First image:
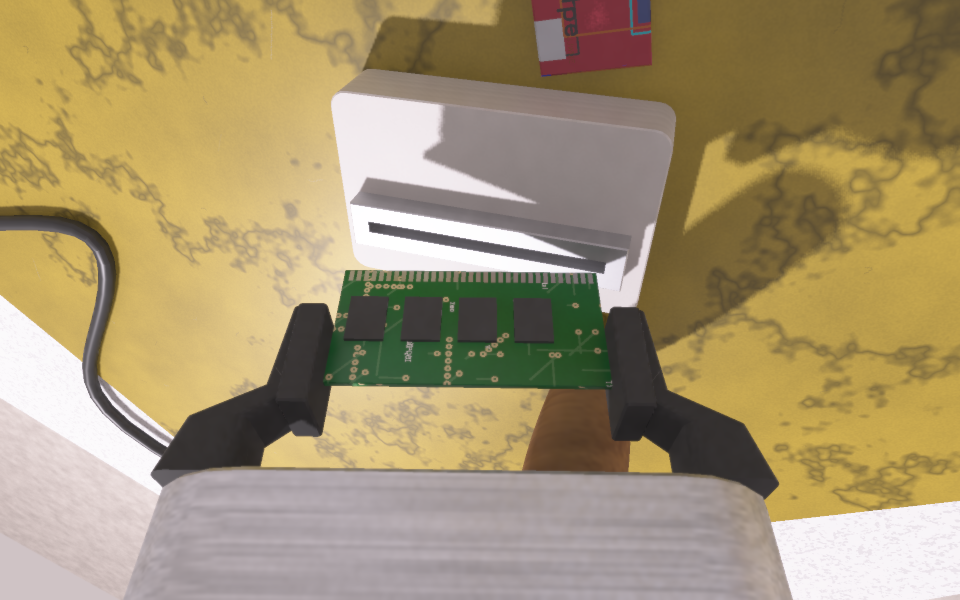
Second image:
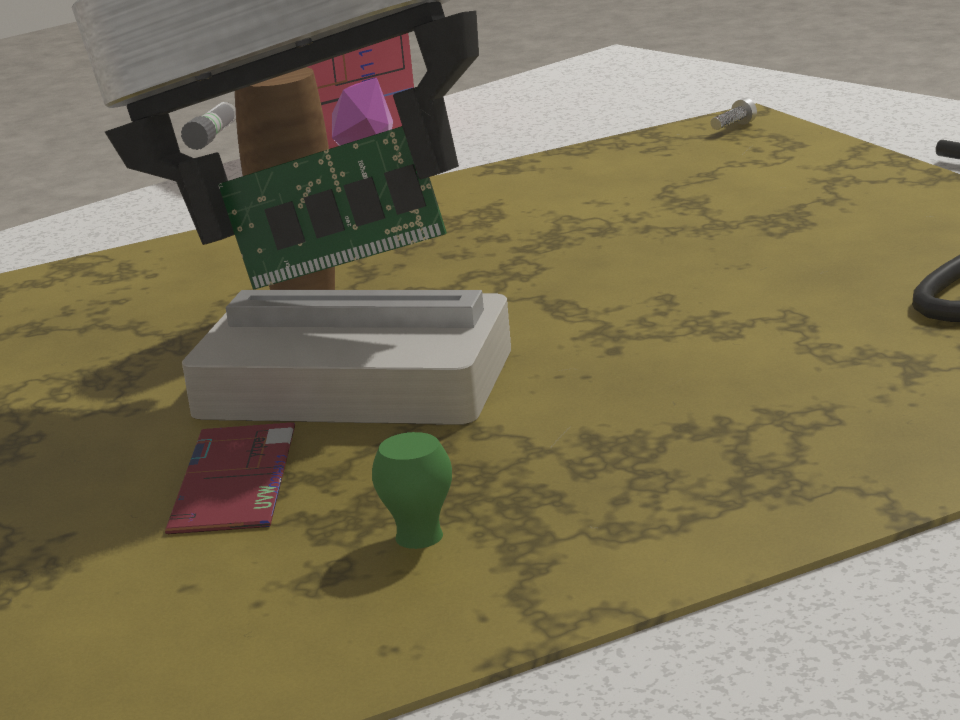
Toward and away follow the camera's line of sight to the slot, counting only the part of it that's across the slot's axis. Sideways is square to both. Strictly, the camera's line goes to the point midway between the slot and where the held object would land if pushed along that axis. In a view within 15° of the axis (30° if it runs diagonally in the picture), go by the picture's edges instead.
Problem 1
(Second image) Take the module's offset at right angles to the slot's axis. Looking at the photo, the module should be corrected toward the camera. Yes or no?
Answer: Yes
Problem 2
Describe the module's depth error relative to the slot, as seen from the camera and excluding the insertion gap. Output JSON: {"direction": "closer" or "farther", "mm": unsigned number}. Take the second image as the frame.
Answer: {"direction": "farther", "mm": 0.7}
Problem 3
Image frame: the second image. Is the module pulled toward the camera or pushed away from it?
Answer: pushed
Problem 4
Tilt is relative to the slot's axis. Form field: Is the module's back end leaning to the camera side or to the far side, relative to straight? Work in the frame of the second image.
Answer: The back end leans 16° to the far side.
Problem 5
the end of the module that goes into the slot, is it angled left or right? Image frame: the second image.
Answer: right
